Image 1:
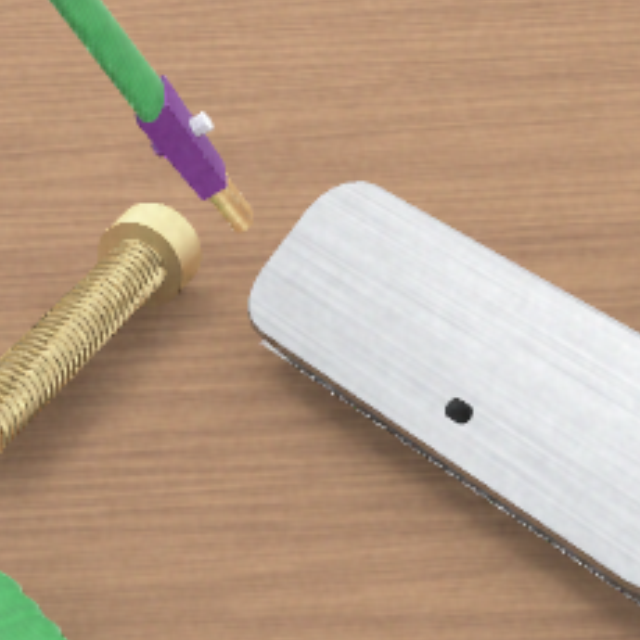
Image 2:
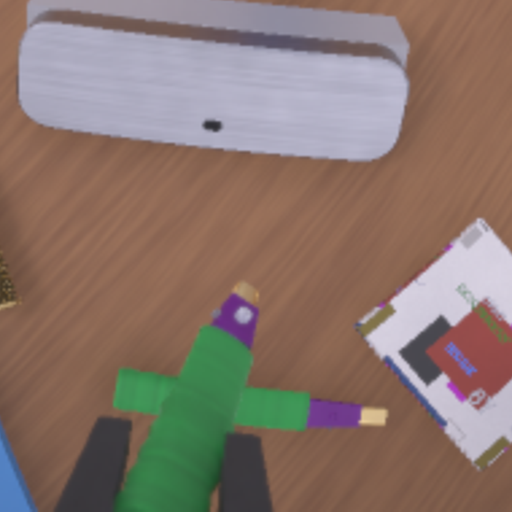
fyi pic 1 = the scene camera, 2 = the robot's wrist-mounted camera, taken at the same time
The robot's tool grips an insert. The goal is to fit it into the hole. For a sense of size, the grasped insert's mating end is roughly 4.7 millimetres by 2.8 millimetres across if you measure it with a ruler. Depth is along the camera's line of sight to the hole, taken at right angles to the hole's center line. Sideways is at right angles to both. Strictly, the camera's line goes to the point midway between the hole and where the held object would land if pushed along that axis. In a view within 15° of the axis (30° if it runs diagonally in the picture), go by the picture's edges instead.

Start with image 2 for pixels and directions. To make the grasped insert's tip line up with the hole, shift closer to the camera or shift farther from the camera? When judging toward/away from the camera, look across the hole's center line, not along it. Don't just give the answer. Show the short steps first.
Image 2: leading end at (246, 290), hole at (212, 125)
Image 1: leading end at (243, 220), hole at (458, 411)
Let g be the gap along the axis, d the offset away from image 2's camera, and s the offset to the right in image 2
s ≈ 8.2 mm
In image 2 it looks 30.6 mm out along the axis: 0.48 g + 0.88 d - 0.04 s = 30.6
In image 1 it looks 33.2 mm out along the axis: 0.65 g - 0.15 d - 0.75 s = 33.2
Solving: g = 61.0 mm, d = 1.9 mm
Final answer: closer
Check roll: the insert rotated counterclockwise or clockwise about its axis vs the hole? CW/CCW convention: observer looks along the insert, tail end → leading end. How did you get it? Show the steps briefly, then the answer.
Across its leading end, its midline runs from (236, 283) to (257, 297)
Matched to the hole, that would run from (234, 288) to (259, 292)
So it's rolled about 28° clockwise
Final answer: clockwise
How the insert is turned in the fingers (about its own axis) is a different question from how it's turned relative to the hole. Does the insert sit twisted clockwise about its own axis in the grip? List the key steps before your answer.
Across its leading end, its midline runs from (236, 283) to (257, 297)
Square in the fingers, that would run from (234, 288) to (259, 292)
So it's rolled about 29° clockwise
Final answer: yes
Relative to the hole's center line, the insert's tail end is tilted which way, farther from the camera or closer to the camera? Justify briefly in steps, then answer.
If it were straight, the insert would be seen about 40° from end-on
It's seen about 29° from end-on
Its tail end leans 40 - 29 = 11° closer to the camera, so its leading end points farther from the camera
Final answer: closer
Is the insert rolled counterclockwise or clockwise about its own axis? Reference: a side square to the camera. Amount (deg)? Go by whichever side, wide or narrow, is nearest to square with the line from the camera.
Can't tell exactly from this view: probably between 47° clockwise and 9° clockwise. A closer look or another angle would help.
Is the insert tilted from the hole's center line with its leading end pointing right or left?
right
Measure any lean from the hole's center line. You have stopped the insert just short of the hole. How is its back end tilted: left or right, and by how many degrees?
Left, 10°
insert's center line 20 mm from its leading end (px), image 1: (148, 96)
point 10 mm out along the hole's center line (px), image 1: (423, 379)
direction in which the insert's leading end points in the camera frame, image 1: [0.52, 0.69, 0.51]
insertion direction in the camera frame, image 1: [0.54, 0.49, 0.69]
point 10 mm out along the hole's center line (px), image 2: (211, 145)
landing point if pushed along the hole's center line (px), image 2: (245, 133)
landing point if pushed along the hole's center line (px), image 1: (493, 444)
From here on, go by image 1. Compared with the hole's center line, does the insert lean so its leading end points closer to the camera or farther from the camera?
closer
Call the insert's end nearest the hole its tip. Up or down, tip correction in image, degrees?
Up 9°
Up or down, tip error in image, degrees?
Down 9°
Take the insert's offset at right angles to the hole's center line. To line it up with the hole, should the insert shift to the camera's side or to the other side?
the other side
